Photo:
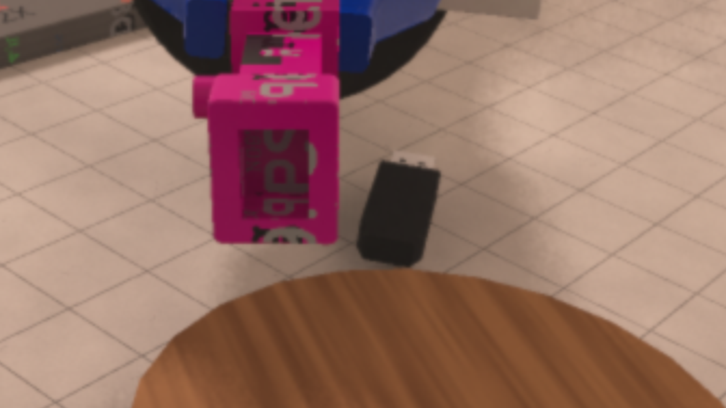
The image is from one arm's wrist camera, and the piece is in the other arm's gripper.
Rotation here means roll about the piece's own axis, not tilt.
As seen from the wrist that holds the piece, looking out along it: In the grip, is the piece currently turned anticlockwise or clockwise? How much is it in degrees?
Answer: clockwise, 5.9 deg
